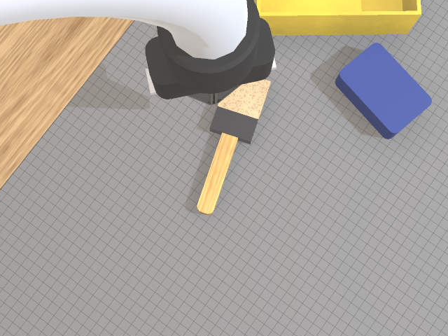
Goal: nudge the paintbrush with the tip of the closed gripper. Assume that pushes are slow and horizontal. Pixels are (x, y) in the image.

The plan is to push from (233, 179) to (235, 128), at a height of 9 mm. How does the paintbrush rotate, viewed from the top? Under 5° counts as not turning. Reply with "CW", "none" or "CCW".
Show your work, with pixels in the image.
In the image, it goes mostly up.
The center of mass is at (231, 131).
The push's line passes through the center of mass.
Pushing up, through the center of mass, slides it with almost no turn.
Answer: none
